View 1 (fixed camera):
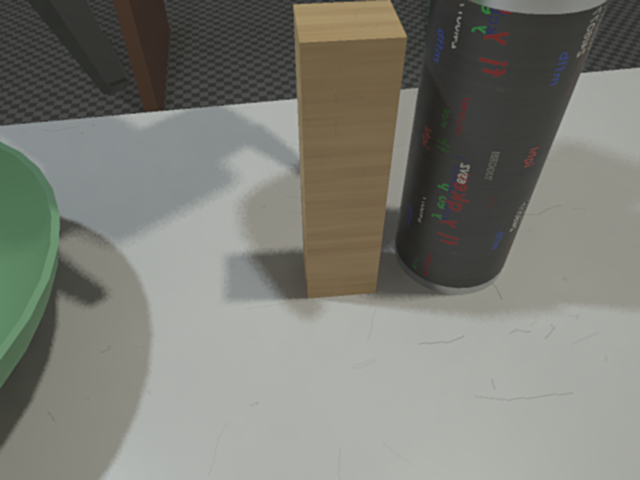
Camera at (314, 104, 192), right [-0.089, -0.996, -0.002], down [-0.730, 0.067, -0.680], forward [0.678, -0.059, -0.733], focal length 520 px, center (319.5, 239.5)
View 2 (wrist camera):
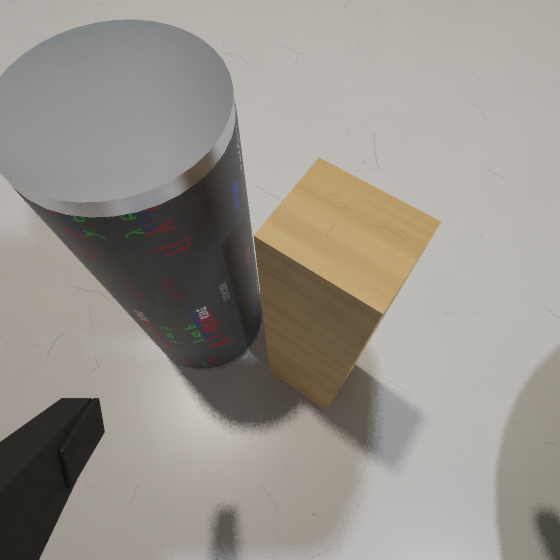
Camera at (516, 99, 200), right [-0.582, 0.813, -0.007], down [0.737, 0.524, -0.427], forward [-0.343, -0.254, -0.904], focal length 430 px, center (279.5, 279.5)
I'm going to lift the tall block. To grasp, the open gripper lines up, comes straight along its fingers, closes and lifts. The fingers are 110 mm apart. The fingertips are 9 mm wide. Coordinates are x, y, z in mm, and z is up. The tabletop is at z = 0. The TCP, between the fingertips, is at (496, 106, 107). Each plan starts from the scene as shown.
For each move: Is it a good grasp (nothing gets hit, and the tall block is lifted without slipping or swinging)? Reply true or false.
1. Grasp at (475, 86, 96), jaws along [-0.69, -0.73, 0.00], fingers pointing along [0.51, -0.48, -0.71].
true
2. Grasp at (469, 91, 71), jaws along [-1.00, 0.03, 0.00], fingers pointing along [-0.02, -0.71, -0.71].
true
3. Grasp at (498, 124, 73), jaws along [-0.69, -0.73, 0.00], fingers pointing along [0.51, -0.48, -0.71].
false
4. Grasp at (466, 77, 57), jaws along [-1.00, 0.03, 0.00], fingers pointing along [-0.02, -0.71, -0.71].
true
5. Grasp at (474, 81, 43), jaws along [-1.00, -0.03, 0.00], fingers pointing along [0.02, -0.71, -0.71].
true
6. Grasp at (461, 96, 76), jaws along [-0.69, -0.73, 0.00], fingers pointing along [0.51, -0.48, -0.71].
false
